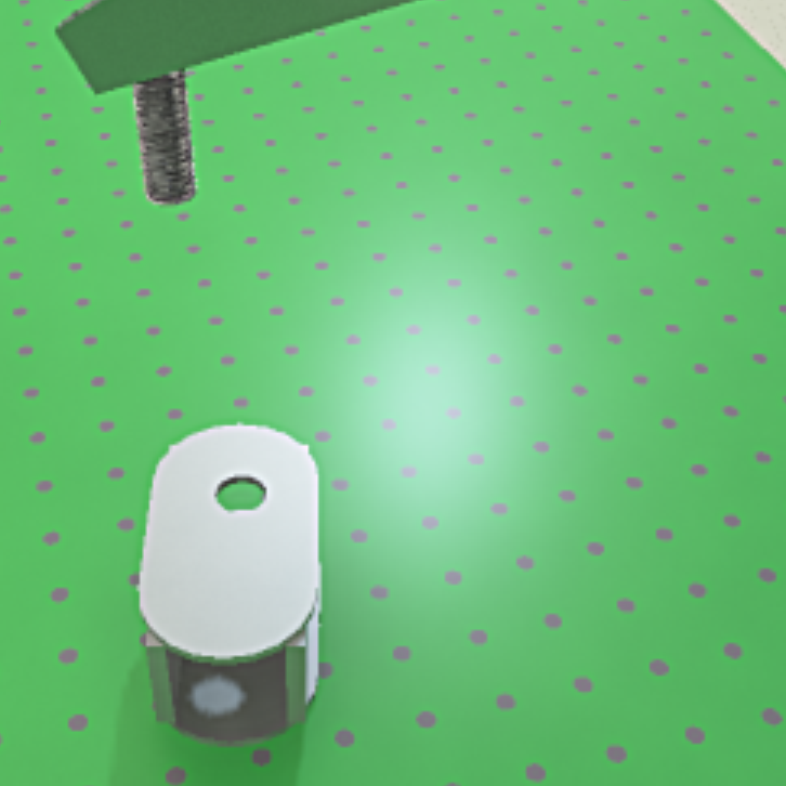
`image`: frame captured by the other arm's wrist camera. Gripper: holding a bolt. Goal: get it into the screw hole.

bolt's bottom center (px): [171, 194]
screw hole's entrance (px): [240, 493]
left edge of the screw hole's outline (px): [215, 496]
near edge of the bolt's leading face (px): [171, 206]
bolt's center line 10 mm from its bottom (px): [164, 133]
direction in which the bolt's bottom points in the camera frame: [0.02, 0.80, 0.60]
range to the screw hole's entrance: 23.0 cm
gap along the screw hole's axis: 52.4 mm
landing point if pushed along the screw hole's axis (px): [194, 443]
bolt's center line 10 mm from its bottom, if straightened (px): [165, 136]
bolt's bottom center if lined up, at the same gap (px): [224, 242]
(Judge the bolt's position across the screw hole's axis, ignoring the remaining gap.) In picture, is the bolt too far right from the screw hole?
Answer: No
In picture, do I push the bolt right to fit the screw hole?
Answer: Yes
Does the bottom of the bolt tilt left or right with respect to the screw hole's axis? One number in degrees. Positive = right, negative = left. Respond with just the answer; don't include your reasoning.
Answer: 1
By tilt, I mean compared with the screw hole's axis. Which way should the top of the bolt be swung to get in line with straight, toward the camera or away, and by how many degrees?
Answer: Toward the camera, 6°
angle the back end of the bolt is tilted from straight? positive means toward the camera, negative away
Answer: -6°
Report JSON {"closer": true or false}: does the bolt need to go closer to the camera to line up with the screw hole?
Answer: {"closer": true}
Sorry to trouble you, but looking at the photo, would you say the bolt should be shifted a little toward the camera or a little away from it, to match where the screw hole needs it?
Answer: toward
